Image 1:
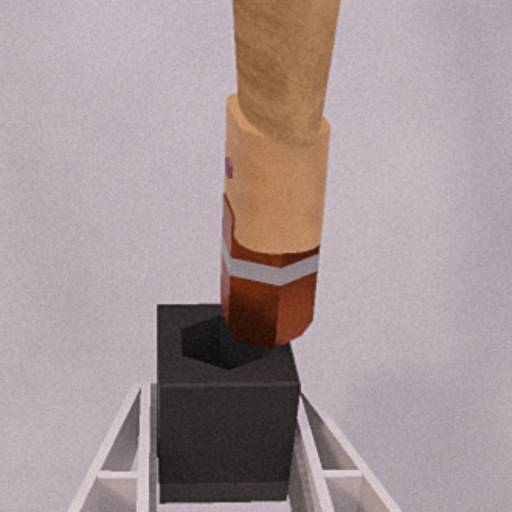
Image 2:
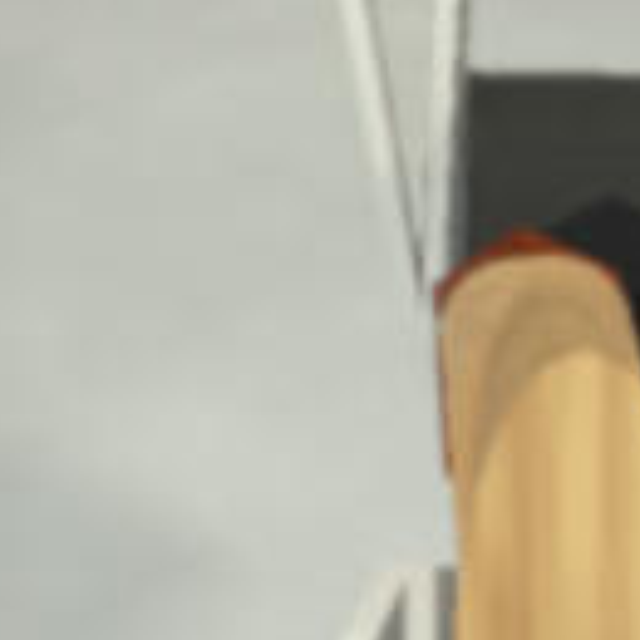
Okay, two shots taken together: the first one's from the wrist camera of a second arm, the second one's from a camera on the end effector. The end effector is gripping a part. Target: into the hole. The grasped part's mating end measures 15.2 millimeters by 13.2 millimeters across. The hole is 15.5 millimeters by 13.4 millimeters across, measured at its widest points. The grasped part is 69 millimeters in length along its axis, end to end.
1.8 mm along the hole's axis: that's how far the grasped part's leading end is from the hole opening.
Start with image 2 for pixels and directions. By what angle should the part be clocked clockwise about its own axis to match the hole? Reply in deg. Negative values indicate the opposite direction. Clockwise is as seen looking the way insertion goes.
+4.8
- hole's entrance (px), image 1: (224, 340)
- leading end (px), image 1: (264, 327)
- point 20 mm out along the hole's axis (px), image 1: (230, 225)
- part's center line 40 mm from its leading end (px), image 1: (278, 80)
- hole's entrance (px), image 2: (609, 299)
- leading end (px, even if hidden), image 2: (523, 315)
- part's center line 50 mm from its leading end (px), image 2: (572, 587)
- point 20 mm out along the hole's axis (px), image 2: (630, 390)
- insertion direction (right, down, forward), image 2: [0.01, -0.38, 0.93]
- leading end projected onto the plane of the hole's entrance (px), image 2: (522, 307)
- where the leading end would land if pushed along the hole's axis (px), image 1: (264, 337)

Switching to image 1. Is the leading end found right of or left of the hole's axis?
right
